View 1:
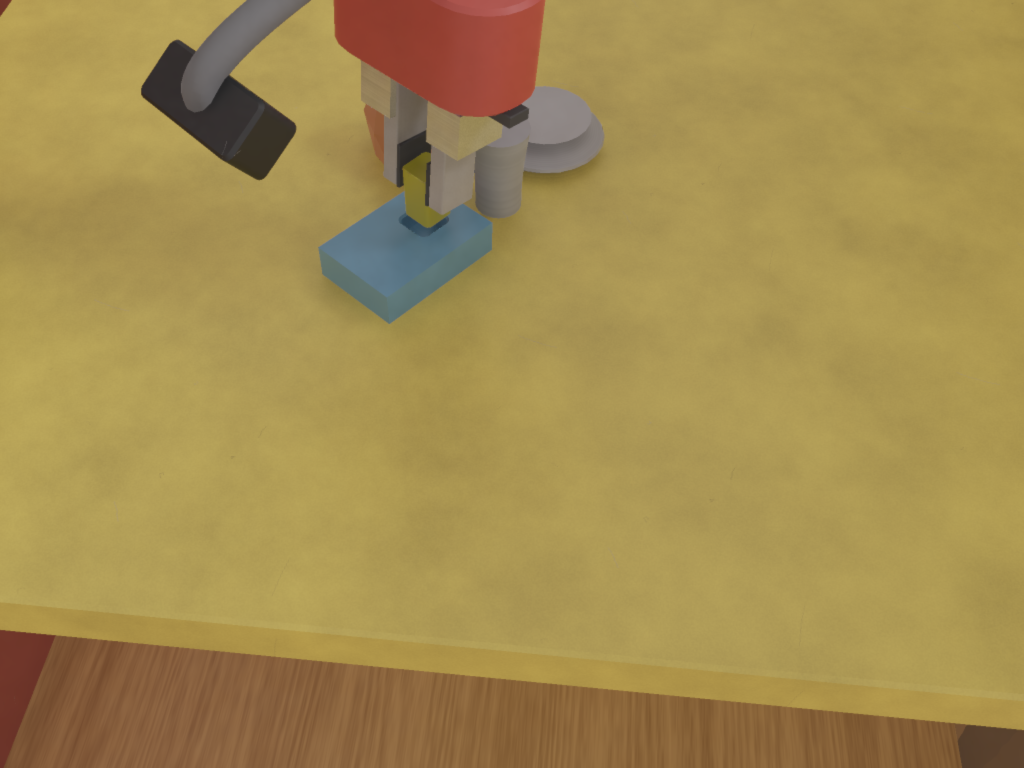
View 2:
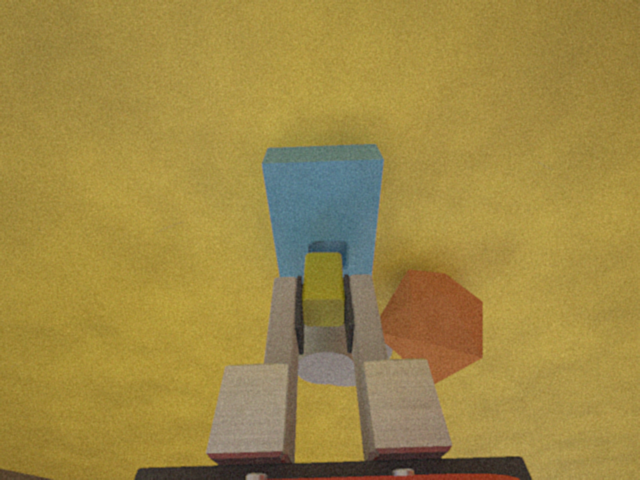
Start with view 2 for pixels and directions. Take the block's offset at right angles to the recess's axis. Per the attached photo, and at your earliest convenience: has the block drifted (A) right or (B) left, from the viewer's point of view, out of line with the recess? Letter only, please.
B
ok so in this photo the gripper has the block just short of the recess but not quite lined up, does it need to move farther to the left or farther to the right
farther to the right
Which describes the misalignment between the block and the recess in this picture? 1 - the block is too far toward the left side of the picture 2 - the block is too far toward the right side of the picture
1
